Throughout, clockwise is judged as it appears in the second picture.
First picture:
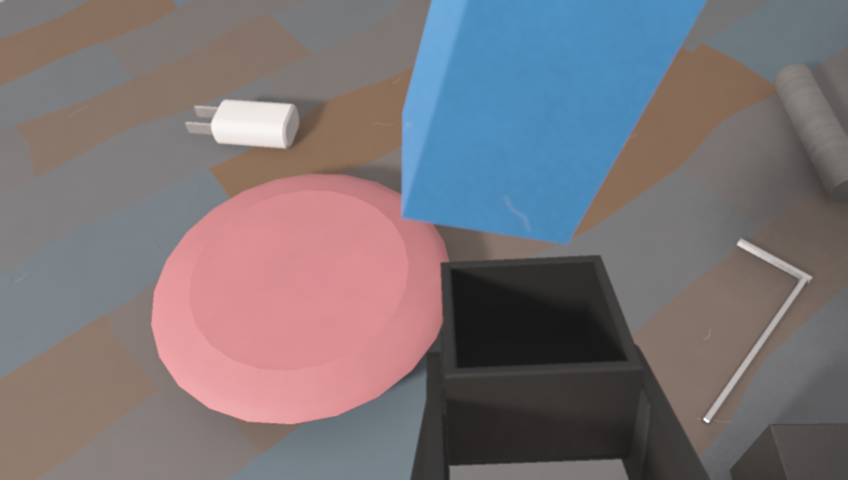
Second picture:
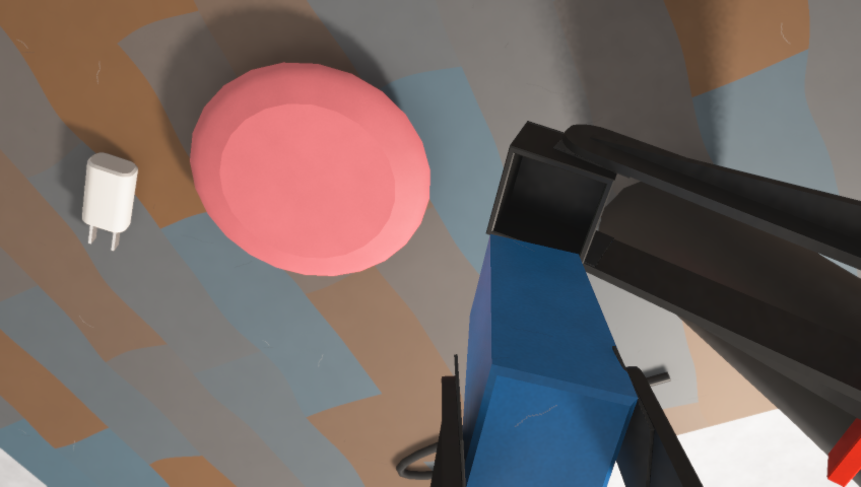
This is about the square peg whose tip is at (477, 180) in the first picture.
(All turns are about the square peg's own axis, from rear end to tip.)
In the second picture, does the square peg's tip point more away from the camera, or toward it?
away
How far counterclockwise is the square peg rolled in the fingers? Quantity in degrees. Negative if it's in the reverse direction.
-16
